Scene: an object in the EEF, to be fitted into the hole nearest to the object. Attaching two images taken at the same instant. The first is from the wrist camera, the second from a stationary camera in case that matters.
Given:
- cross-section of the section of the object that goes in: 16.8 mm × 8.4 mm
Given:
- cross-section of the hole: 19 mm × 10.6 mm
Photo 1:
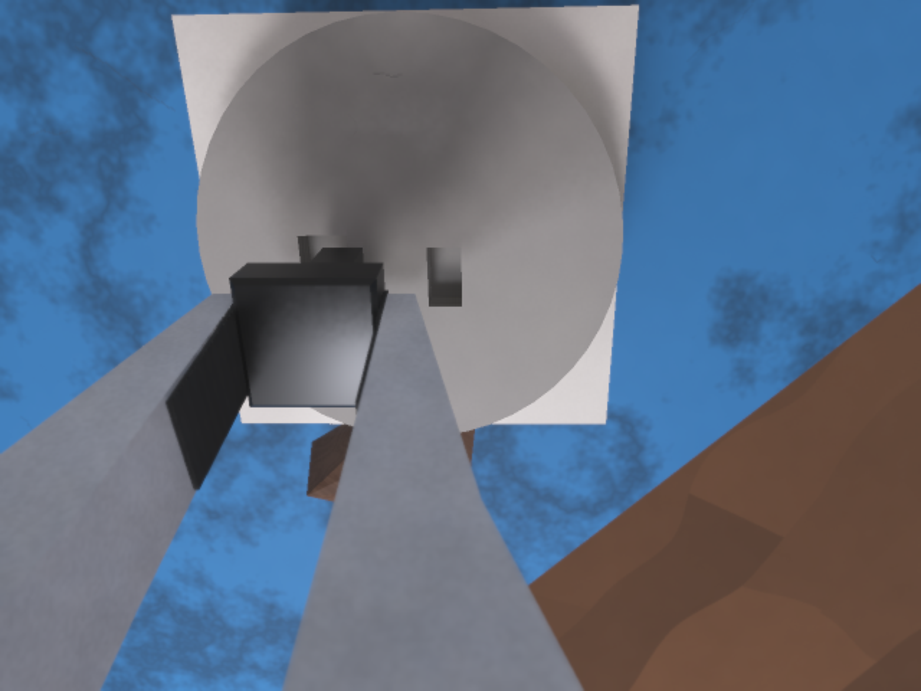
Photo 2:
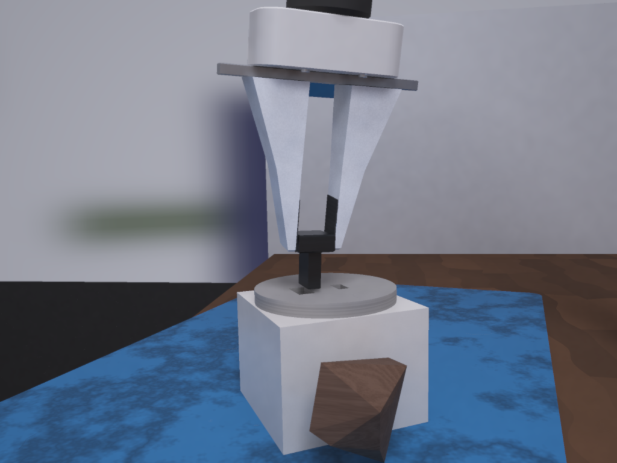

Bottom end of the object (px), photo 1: (345, 285)
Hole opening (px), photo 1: (326, 278)
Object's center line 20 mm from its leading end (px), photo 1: (326, 318)
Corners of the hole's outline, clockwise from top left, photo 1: (297, 235), (346, 235), (353, 319), (307, 319)
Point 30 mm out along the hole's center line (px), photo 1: (283, 325)
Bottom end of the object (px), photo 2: (309, 286)
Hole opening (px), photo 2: (301, 290)
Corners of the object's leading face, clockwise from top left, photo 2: (298, 283), (310, 282), (320, 288), (307, 289)
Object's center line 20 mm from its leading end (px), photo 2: (310, 254)
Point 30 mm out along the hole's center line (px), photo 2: (300, 243)
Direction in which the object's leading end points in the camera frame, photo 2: [-0.02, 0.99, 0.12]
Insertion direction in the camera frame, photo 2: [0.02, 0.99, 0.11]
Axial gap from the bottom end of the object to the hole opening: 3 mm
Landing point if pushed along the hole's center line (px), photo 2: (309, 290)
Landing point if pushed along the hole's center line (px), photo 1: (348, 282)
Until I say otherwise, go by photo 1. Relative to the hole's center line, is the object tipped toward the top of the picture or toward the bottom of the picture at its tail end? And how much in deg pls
1.5 degrees down
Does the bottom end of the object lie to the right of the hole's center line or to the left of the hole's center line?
Right
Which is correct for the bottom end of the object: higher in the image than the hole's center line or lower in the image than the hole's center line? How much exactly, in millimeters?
1 mm lower
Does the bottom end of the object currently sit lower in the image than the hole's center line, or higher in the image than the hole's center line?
Lower
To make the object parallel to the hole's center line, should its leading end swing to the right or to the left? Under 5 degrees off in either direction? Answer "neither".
neither
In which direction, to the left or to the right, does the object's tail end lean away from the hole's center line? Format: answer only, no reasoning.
Right
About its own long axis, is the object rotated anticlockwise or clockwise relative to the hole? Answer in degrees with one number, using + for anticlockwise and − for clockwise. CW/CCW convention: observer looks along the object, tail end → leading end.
-0.9
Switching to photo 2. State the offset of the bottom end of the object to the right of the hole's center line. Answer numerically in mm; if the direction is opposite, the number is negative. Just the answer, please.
5
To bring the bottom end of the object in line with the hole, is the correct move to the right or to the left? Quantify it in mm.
5 mm left
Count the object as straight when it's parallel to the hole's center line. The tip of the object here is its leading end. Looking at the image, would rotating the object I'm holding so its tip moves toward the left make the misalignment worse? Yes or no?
Yes
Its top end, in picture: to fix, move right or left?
left
